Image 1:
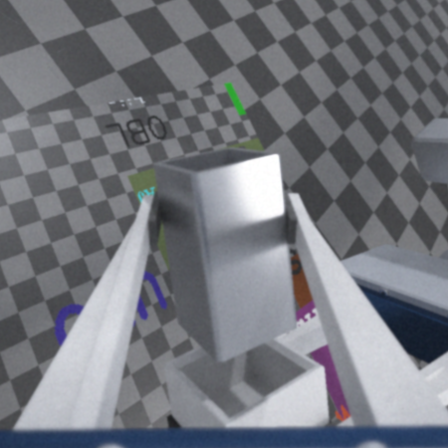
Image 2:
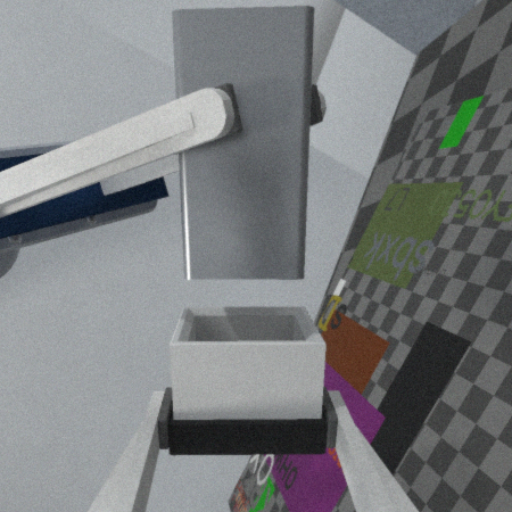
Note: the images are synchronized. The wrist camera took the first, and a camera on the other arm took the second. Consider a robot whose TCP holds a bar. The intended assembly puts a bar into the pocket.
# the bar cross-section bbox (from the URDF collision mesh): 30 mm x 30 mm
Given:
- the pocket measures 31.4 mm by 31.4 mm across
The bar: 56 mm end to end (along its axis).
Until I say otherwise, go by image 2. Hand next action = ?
Turn the bar 4° counterclockwise, as seen from its tail end. Then push it straight in.
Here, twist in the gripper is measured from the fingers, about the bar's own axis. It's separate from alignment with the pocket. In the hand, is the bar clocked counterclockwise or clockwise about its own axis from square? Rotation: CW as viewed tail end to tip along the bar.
Counterclockwise
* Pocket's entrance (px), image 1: (240, 364)
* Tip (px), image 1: (235, 323)
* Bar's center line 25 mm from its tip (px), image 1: (226, 253)
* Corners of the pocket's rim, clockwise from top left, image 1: (177, 363), (248, 328), (307, 365), (229, 412)
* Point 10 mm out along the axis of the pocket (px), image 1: (236, 337)
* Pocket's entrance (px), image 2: (246, 322)
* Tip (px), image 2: (246, 269)
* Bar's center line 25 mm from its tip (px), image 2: (245, 170)
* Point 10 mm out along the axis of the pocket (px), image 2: (246, 287)
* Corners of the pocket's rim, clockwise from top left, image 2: (194, 309), (294, 308), (308, 338), (186, 338)
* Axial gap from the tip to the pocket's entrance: 15 mm
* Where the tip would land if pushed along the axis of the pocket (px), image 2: (246, 322)
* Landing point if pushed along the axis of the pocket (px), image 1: (240, 364)
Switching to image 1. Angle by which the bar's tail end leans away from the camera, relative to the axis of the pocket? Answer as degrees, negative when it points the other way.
0
